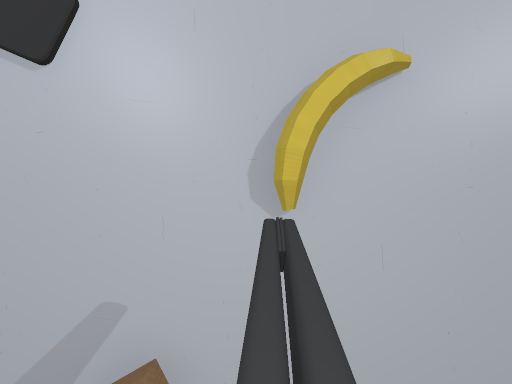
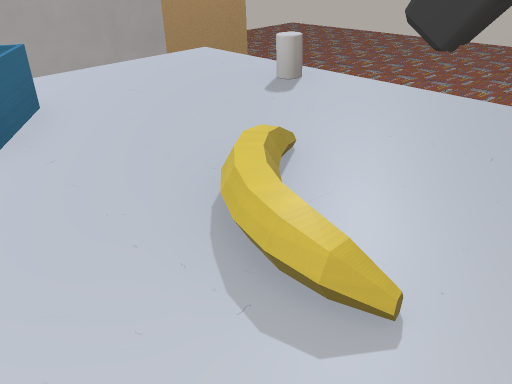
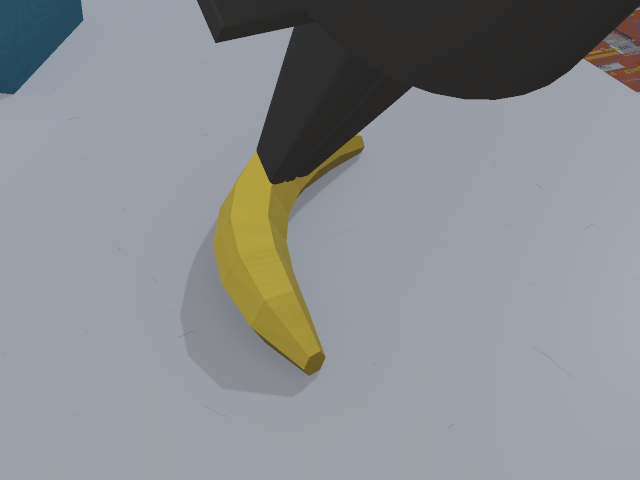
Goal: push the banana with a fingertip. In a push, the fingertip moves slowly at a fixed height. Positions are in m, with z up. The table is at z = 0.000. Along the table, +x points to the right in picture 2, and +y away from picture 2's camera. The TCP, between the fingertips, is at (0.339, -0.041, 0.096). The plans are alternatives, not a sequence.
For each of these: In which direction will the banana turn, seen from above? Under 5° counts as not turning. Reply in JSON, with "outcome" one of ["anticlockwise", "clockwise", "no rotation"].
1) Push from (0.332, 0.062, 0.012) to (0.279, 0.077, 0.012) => {"outcome": "anticlockwise"}
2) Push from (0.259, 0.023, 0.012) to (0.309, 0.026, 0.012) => {"outcome": "anticlockwise"}
